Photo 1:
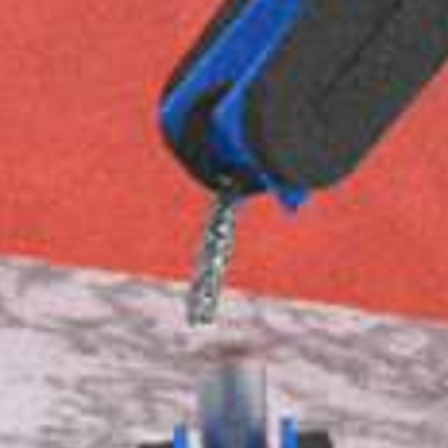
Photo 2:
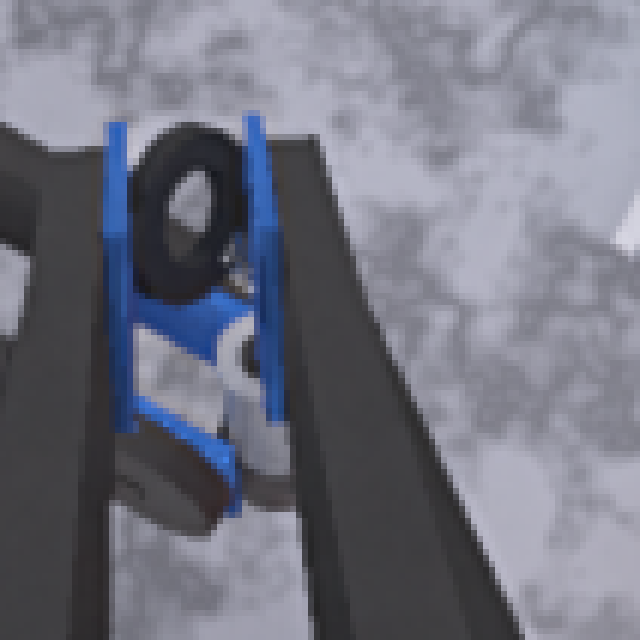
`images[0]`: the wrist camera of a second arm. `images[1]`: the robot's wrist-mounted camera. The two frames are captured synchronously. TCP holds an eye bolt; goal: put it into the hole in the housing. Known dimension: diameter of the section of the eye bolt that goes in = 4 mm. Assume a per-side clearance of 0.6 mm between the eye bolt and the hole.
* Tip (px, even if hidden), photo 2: (341, 339)
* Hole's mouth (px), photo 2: (264, 355)
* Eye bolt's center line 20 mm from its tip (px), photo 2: (235, 253)

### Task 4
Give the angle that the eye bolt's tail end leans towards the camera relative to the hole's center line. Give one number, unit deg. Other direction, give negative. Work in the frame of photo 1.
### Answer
21

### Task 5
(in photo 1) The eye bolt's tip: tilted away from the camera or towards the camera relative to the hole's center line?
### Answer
Away
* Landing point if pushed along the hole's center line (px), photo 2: (342, 351)
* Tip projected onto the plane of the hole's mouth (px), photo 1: (198, 338)
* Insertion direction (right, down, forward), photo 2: [0.06, 0.57, 0.82]
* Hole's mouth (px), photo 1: (228, 351)
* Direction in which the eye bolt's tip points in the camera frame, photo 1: [-0.23, 0.75, 0.63]
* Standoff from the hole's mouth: 2.6 mm

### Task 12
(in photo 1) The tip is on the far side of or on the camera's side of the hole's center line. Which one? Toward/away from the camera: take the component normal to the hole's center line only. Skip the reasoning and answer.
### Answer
Far side

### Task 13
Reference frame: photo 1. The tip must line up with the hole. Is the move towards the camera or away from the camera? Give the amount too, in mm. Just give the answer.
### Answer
6.2 mm towards
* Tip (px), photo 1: (197, 320)

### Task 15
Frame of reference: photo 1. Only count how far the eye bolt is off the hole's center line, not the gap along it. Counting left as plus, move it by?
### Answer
-3.8 mm

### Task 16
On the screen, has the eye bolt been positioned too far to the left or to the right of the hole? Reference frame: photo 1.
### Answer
It has been positioned too far to the left.
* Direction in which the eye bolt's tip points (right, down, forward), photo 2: [0.48, 0.47, 0.74]
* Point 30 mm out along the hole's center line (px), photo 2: (240, 190)
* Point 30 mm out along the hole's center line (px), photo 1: (213, 117)
